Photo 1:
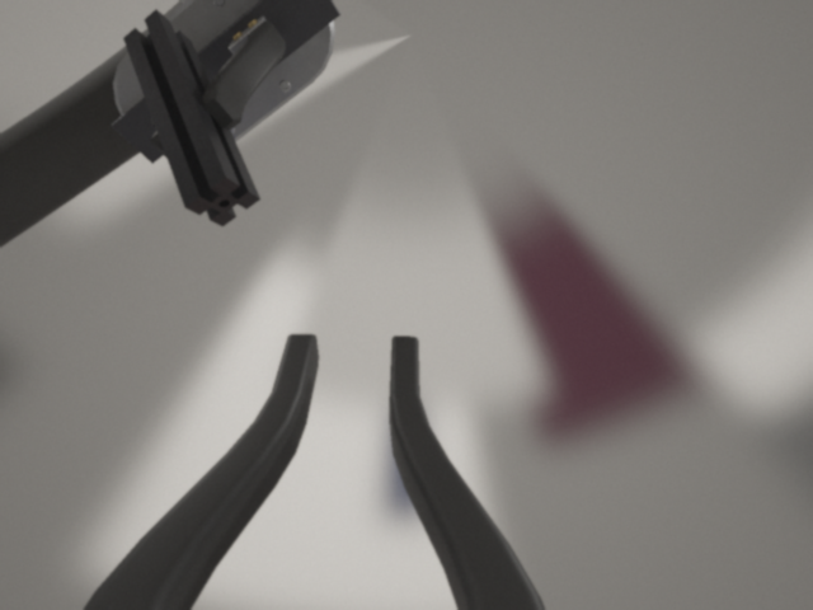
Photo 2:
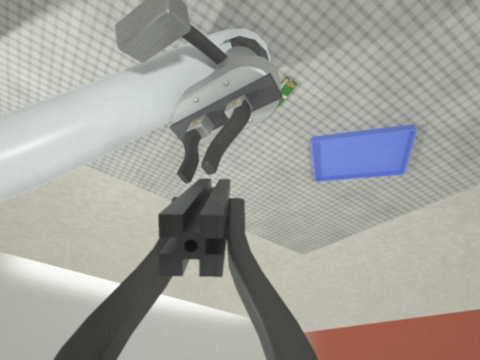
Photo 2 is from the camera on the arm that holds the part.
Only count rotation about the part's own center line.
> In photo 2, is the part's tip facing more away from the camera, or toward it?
away
